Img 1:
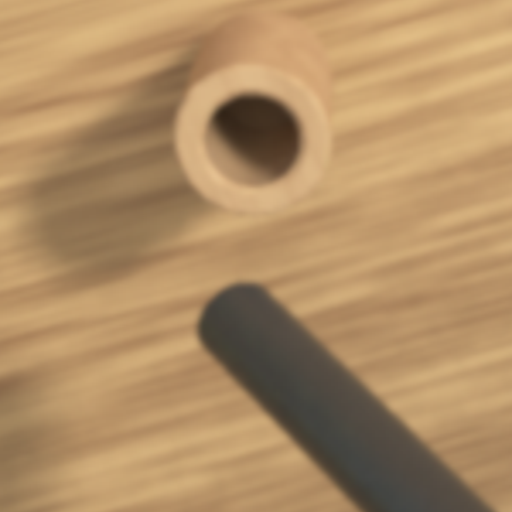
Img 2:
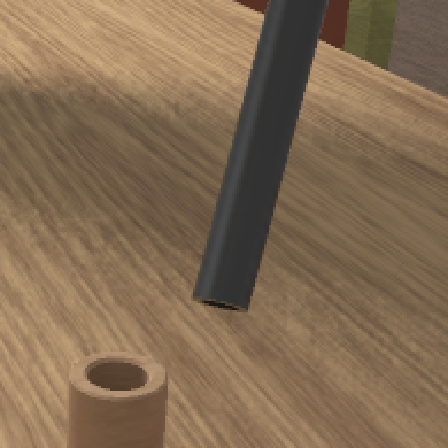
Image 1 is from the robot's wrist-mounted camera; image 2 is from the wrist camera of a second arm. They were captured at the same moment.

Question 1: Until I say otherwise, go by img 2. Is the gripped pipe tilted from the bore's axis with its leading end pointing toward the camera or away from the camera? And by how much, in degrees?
Toward, 32.9 deg

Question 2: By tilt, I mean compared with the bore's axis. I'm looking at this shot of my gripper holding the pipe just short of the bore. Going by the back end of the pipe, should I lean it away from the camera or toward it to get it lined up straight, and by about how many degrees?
Toward the camera, 32.9°

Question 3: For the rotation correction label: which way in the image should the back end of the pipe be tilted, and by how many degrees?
Left, 10.2°
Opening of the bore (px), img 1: [252, 142]
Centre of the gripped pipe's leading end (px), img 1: [235, 319]
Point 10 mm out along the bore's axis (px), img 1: [247, 169]
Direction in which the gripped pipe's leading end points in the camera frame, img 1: [-0.60, -0.51, 0.62]
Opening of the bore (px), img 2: [118, 373]
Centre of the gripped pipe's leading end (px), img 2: [219, 305]
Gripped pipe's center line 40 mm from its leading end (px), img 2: [292, 25]
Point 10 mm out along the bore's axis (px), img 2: [121, 312]
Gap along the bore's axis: 11.8 mm
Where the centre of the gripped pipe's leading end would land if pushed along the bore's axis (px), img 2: [212, 378]
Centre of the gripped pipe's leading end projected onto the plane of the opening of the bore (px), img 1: [242, 278]
